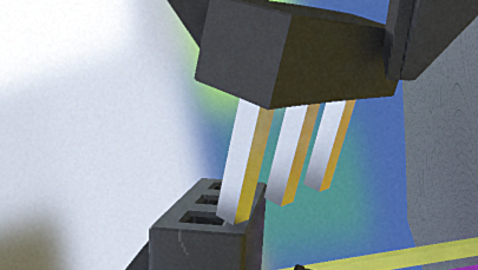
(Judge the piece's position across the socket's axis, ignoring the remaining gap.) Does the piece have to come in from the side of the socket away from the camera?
No
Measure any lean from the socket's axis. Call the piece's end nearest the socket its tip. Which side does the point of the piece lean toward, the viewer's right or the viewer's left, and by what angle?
The viewer's left, 8°
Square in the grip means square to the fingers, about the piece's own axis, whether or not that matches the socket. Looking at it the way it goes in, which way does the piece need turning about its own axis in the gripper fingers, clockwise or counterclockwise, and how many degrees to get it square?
33° counterclockwise
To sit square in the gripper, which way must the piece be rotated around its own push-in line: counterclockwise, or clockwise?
It must be rotated counterclockwise, by 33 degrees.
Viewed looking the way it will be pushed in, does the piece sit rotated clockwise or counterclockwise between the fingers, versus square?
clockwise
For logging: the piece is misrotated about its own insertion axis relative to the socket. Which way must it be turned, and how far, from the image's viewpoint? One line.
counterclockwise 32 degrees
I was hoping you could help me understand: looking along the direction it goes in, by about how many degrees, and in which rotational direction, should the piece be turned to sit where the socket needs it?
32° counterclockwise
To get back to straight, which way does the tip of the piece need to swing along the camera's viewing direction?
Toward the camera
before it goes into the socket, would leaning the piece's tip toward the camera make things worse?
no
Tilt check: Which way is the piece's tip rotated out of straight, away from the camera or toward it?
The tip is rotated 12° away from the camera.
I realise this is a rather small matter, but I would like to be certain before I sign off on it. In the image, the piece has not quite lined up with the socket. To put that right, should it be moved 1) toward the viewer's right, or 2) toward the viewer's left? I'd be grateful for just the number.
2
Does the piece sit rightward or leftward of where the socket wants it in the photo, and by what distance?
Rightward, 10.4 mm
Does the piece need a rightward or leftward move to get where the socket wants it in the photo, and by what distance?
Leftward, 10.4 mm
